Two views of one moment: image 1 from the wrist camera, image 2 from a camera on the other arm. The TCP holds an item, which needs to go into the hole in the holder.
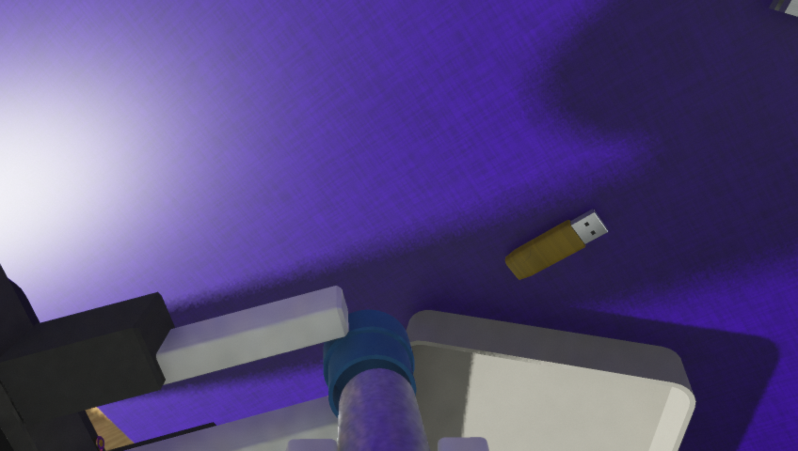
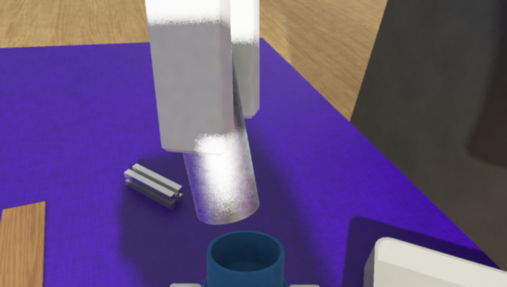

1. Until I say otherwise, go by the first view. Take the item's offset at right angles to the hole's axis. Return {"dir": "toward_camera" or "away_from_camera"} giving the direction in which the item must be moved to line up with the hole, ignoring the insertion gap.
{"dir": "away_from_camera"}

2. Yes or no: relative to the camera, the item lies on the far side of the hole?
No

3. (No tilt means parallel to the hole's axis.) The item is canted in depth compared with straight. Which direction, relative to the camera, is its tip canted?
Away from the camera

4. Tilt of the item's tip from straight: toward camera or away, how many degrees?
Away, 11°

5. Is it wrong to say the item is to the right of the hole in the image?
No

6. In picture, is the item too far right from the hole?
Yes
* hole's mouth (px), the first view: (372, 393)
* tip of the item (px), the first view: (377, 405)
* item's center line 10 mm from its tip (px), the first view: (380, 424)
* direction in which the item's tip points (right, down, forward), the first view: [-0.09, -0.13, 0.99]
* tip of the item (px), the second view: (228, 208)
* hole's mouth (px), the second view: (245, 250)
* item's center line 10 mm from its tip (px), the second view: (222, 178)
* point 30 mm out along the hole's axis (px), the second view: (246, 158)
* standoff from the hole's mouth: 13.2 mm
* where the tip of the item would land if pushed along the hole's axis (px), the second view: (228, 246)
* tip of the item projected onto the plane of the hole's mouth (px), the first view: (373, 375)
